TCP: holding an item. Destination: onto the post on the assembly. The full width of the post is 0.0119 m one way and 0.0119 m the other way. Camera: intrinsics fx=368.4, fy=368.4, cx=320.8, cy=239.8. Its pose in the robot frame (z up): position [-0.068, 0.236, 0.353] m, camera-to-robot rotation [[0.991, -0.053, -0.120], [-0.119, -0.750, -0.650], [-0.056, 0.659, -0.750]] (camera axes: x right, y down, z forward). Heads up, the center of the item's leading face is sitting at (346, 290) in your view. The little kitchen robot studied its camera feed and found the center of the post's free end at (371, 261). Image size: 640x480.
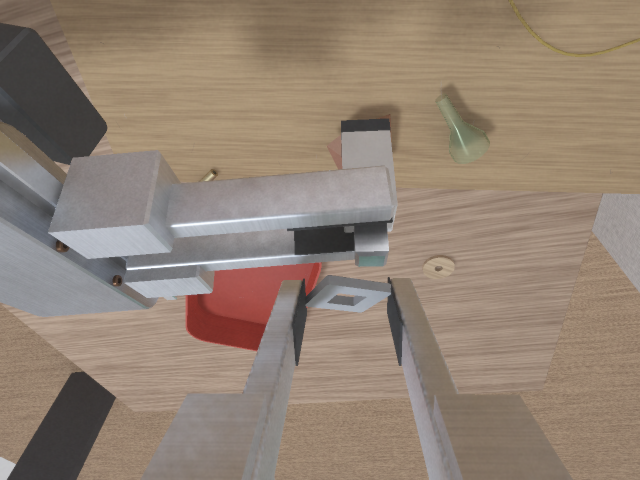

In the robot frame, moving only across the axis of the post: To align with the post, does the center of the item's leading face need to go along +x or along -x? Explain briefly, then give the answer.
Move right ≈ 10.6 mm, along [1.00, -0.03, -0.01]
Move farther from the camera ≈ -29.7 mm, along [-0.03, -0.93, -0.37]
x: 10.6 × 1.0 + -29.7 × -0.03 = 11.5 mm
Answer: +x

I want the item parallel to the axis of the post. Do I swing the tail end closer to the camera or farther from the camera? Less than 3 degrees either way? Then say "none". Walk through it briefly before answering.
If it were straight, the item would be seen about 70° from end-on
It's seen about 70° from end-on
Its tail end leans 70 - 70 = 0°
Answer: none

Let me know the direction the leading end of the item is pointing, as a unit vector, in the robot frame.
[-0.02, 0.36, -0.93]

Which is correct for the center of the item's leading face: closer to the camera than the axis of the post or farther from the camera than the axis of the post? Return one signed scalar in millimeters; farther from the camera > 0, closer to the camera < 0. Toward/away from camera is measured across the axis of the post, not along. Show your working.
Leading end at (346, 290), post at (371, 261)
Gap along the axis ≈ 0.5 mm
Pushed straight on, it lands at (346, 289)
Its miss has a component of 27.2 px farther from the camera
Scale that way ≈ 0.92 px/mm
Offset = 27.2 / 0.92 = 29.6 mm
Answer: 29.6

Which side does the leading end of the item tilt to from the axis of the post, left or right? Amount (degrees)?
left, 1 degree

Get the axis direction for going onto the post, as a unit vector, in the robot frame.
[0.00, 0.37, -0.93]

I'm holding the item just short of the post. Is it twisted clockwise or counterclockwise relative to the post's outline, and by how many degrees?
Clockwise, 25 degrees.

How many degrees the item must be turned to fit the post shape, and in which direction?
25° counterclockwise

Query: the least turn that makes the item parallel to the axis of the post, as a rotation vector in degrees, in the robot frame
[0, -1, 0]

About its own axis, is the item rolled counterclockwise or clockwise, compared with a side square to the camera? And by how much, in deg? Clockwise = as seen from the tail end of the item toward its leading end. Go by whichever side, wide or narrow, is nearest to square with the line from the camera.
clockwise, 25 degrees

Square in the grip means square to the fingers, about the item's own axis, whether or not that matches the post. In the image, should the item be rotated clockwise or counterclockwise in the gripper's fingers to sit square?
counterclockwise

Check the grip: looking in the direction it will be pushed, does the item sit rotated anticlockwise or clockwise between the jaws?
It sits rotated clockwise between the jaws.
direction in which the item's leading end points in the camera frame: [-0.01, -0.88, 0.47]
